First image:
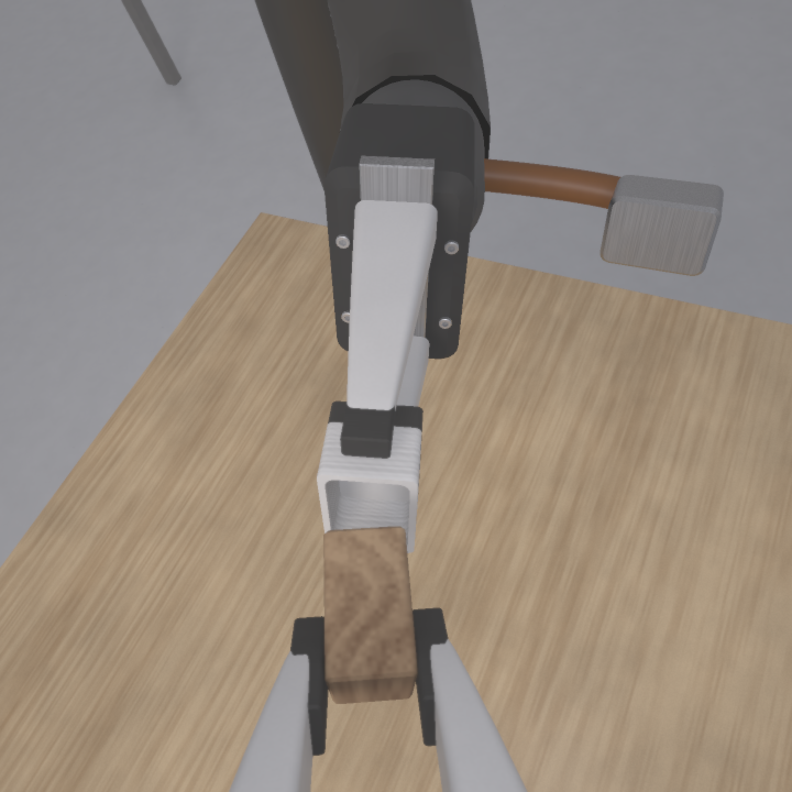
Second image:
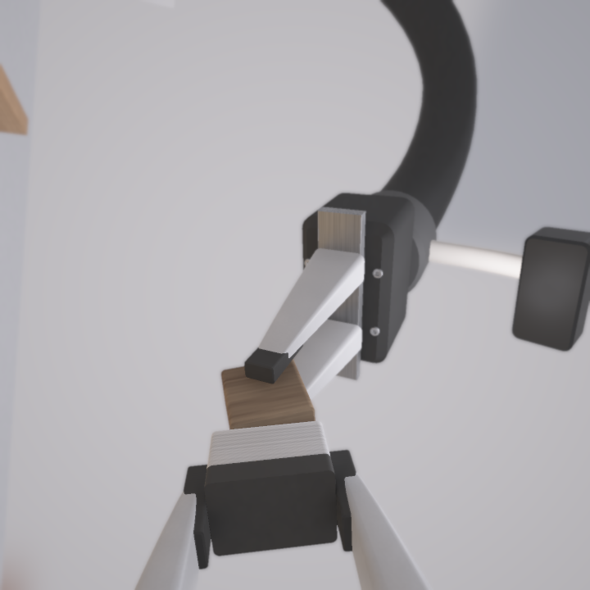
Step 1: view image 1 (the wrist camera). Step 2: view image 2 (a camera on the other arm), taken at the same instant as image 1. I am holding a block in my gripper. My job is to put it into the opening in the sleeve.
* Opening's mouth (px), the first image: (368, 516)
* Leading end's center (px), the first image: (365, 549)
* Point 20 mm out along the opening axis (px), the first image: (359, 589)
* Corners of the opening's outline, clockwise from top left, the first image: (323, 479), (410, 485), (407, 549), (332, 543)
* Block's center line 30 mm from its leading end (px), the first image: (371, 680)
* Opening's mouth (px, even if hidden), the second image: (269, 459)
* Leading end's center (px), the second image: (275, 437)
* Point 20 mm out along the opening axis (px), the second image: (267, 424)
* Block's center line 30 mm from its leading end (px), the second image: (260, 384)
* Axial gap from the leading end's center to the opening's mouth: 10.8 mm
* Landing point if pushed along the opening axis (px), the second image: (276, 456)
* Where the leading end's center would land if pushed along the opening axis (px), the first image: (370, 512)
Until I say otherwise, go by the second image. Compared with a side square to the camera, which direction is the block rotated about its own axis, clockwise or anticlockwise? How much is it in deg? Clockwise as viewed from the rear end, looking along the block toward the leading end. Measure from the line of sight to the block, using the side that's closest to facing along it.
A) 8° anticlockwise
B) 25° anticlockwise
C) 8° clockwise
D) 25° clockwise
A
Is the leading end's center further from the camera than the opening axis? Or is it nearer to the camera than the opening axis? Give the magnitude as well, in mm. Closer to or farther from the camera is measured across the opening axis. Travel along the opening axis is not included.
Nearer, 0.5 mm
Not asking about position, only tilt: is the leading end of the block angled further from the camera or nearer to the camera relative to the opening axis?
Further
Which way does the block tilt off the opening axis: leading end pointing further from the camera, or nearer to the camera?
Further
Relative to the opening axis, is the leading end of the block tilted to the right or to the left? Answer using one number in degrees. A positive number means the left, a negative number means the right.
-8
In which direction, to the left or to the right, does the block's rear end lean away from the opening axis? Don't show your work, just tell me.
Left
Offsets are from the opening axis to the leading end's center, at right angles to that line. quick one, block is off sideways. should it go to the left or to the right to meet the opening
to the left
